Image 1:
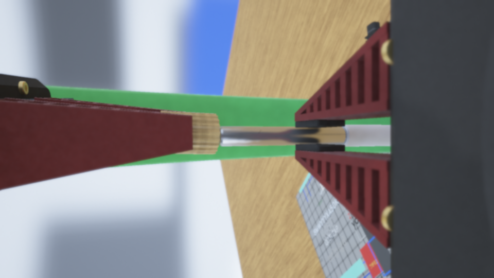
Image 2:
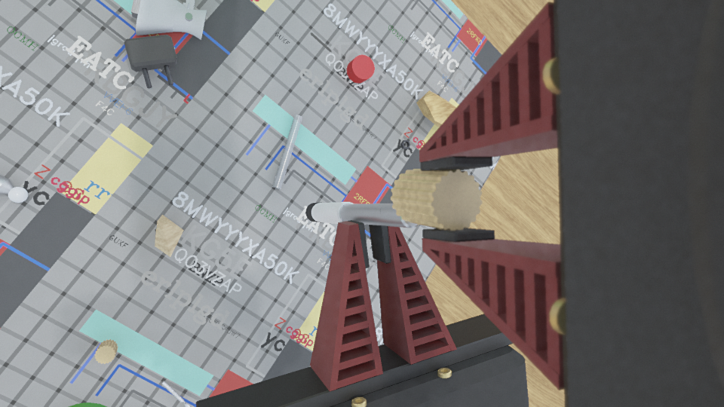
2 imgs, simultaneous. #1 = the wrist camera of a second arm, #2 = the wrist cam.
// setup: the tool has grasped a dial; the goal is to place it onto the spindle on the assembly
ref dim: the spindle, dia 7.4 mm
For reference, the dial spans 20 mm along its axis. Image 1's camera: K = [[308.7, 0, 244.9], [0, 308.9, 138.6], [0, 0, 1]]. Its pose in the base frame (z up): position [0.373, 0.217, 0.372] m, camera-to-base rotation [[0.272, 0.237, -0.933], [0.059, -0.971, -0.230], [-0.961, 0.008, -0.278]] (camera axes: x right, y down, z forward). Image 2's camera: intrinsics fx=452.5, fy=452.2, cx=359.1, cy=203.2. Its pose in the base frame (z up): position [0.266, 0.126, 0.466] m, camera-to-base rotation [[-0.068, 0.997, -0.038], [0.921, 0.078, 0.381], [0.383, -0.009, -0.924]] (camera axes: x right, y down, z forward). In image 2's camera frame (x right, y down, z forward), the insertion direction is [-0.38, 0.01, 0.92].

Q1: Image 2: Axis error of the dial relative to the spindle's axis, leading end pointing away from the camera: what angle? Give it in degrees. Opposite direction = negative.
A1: -3

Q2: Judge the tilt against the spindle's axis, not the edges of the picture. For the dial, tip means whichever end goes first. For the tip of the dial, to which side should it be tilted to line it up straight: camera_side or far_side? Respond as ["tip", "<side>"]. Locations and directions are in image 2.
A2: ["tip", "far_side"]

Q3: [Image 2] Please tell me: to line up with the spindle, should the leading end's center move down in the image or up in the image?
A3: down

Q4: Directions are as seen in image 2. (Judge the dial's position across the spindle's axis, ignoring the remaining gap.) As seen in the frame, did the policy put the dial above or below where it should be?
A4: Above
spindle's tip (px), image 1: x=219, y=136
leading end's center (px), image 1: x=214, y=133
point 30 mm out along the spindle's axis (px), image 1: x=134, y=136
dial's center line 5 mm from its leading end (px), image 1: x=201, y=133
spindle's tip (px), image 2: x=412, y=215
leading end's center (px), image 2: x=414, y=195
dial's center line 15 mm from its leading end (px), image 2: x=444, y=199
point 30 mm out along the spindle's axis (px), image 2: x=476, y=217
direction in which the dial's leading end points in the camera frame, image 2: [-0.42, -0.08, 0.90]
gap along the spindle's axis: 0.9 mm
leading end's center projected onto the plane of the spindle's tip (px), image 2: x=412, y=195
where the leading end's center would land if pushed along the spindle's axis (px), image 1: x=216, y=133
